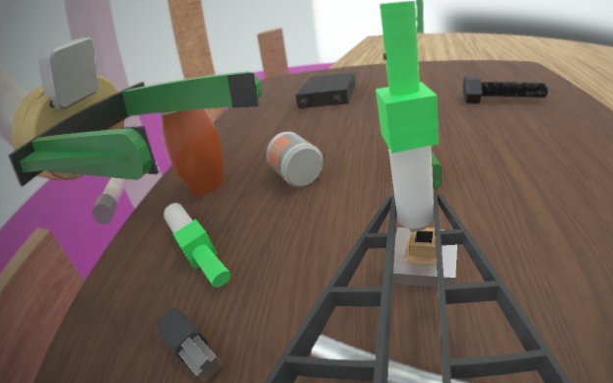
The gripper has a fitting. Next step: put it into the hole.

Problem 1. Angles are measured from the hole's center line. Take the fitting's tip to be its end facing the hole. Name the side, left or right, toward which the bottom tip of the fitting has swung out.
right

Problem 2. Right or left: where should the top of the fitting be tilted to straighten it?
right

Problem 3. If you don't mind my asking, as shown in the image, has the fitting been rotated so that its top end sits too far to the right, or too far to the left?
Its top end sits 2.0° too far to the left.

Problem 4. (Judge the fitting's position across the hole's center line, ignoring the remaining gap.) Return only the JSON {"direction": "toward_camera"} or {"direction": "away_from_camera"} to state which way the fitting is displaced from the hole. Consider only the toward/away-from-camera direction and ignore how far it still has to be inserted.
{"direction": "toward_camera"}

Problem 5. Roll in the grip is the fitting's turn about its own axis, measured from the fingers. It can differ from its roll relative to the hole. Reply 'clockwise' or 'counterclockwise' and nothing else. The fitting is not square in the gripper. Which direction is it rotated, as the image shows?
counterclockwise

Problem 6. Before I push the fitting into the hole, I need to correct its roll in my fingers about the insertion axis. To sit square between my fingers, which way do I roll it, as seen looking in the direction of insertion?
Clockwise

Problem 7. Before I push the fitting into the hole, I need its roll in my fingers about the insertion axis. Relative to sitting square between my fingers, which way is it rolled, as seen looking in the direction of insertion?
Counterclockwise

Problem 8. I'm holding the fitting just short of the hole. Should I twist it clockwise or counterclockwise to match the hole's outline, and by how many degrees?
Clockwise, 24.3 degrees.

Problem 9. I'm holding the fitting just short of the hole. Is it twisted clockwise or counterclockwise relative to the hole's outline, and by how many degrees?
Counterclockwise, 24.3 degrees.

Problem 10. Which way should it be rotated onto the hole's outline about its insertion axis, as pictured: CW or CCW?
CW

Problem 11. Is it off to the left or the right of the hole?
left

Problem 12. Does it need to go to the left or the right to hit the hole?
right

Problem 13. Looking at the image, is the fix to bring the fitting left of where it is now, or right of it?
The fix is to bring it right.
